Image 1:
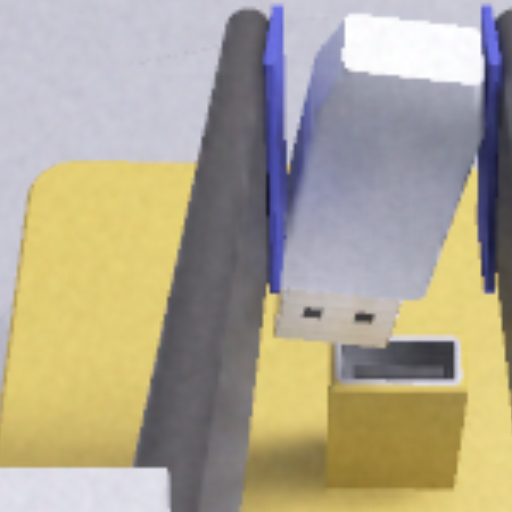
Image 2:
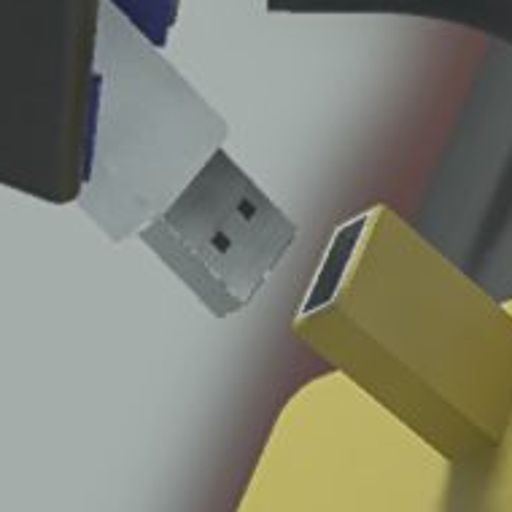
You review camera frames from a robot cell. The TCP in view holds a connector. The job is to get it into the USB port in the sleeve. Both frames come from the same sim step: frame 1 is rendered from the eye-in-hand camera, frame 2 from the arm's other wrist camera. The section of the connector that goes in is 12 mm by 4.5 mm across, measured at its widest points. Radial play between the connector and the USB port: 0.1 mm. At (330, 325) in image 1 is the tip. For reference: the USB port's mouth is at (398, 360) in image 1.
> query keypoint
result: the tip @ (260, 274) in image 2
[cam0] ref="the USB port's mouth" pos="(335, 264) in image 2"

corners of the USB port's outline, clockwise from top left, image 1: (341, 340), (455, 341), (456, 380), (341, 379)
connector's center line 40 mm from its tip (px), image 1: (400, 91)
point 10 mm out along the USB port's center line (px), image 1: (403, 311)
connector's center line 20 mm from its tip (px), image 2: (119, 128)
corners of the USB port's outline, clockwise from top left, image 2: (339, 230), (369, 214), (331, 300), (301, 315)
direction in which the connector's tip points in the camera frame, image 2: [0.70, 0.71, 0.10]
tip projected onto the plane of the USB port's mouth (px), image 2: (311, 318)
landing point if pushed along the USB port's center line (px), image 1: (329, 359)

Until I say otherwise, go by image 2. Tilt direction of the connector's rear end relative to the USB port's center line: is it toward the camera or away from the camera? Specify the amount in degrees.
away, 5°

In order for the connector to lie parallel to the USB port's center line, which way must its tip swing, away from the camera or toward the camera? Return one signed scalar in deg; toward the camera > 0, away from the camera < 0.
-5

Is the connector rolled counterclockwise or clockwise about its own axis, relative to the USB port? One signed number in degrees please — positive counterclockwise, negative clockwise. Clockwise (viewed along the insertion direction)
-1

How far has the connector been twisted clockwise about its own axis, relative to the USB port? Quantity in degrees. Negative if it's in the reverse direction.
1

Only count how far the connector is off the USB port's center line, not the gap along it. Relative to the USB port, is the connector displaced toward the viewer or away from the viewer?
Toward the viewer

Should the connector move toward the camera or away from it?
away

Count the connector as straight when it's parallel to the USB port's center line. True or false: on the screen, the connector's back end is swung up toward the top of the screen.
True

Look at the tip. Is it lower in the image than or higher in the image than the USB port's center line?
lower

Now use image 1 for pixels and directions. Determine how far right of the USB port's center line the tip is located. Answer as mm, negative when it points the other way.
-7

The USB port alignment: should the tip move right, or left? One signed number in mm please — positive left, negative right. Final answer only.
-7
